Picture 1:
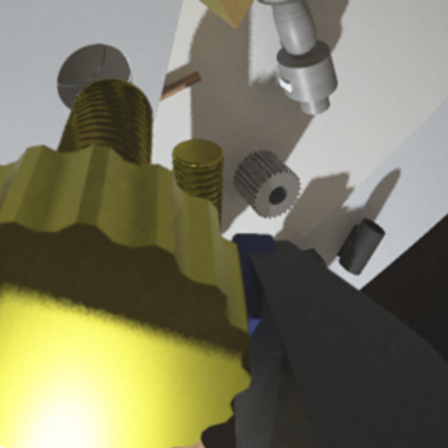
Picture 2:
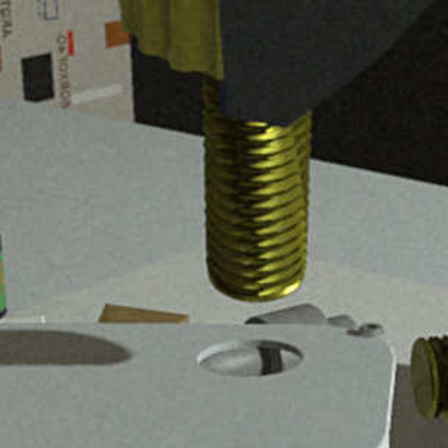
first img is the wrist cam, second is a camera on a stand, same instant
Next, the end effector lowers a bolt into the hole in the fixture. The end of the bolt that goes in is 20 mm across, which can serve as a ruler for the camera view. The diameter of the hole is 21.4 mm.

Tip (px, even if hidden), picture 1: (112, 113)
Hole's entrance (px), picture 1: (95, 81)
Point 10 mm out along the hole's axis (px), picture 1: (107, 94)
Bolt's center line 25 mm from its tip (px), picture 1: (103, 163)
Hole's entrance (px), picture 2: (250, 357)
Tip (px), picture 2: (256, 272)
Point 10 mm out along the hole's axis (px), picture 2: (248, 311)
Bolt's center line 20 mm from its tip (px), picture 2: (256, 193)
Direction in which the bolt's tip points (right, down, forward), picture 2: [0.11, 0.72, 0.68]
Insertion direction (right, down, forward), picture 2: [0.09, 0.94, 0.34]
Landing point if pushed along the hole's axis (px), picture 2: (258, 359)
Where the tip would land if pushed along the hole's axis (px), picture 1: (90, 87)
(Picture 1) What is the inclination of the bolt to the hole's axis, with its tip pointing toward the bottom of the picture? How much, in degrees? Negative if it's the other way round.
-1
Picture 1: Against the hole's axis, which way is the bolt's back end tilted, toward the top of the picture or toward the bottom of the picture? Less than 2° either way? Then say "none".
none
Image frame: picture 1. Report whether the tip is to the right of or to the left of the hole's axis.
Left
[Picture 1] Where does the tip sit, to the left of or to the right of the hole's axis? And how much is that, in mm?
Left, 1.5 mm
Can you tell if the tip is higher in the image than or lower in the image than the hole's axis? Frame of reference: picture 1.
Lower
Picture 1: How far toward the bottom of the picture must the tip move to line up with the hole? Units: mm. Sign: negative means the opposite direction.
-1.7
